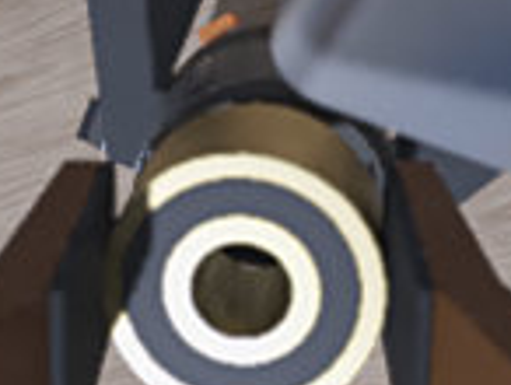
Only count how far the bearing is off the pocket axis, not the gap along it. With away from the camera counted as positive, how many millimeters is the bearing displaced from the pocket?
-1.8 mm
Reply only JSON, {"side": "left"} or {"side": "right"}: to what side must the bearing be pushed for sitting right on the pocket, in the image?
{"side": "right"}
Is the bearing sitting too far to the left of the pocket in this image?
Yes
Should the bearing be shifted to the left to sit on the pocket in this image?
No
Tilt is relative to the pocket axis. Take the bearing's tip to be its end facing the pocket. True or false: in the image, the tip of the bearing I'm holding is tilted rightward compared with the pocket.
True
